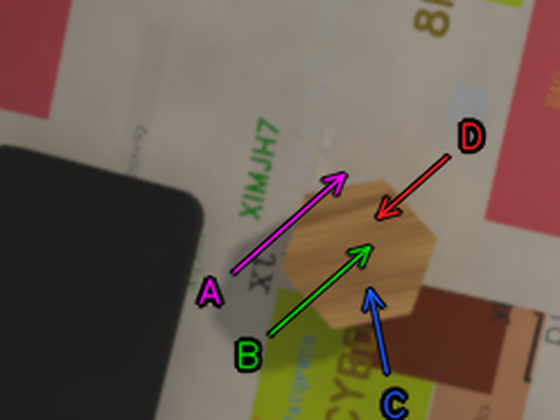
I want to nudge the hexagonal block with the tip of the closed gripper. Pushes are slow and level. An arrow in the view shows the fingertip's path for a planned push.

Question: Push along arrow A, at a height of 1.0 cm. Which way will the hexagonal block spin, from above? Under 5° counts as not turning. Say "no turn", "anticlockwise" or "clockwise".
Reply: clockwise
